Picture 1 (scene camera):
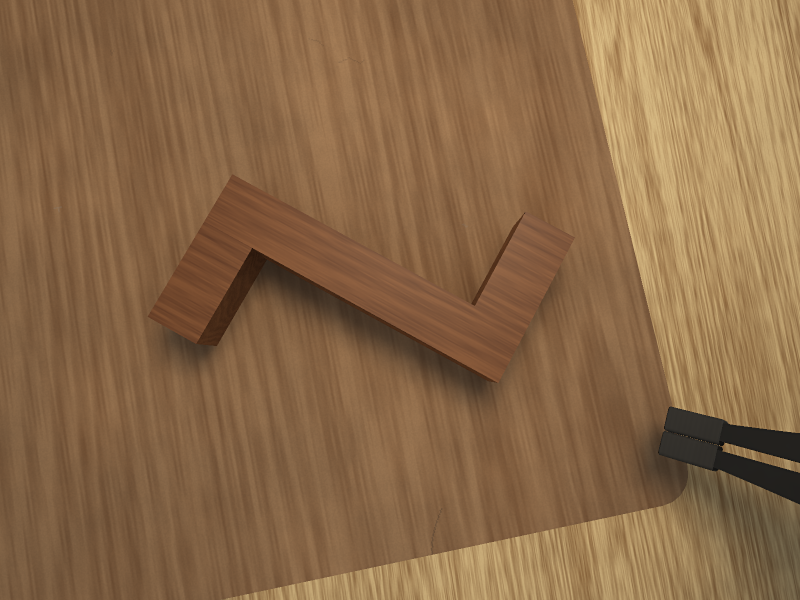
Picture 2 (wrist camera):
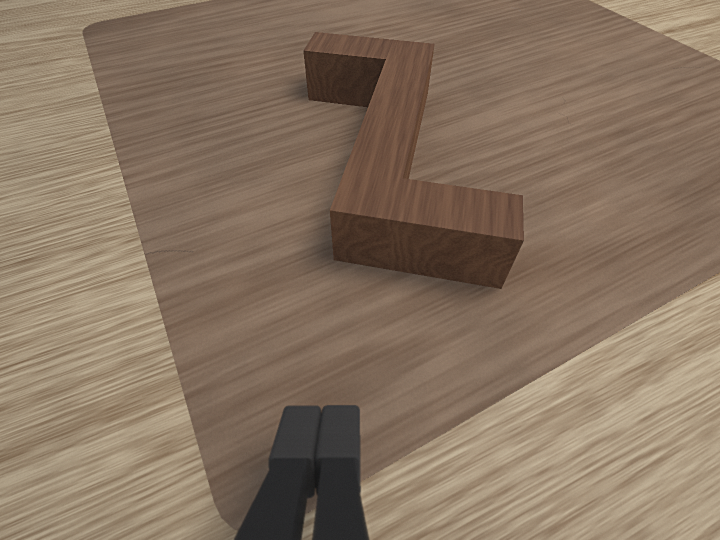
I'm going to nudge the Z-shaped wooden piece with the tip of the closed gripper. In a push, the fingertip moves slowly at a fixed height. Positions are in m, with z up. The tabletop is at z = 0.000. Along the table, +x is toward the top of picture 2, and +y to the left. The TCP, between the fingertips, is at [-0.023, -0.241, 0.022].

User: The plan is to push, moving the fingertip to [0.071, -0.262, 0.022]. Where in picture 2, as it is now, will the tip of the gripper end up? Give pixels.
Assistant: [387, 192]

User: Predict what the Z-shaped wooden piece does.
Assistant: It slides along with almost no turn.
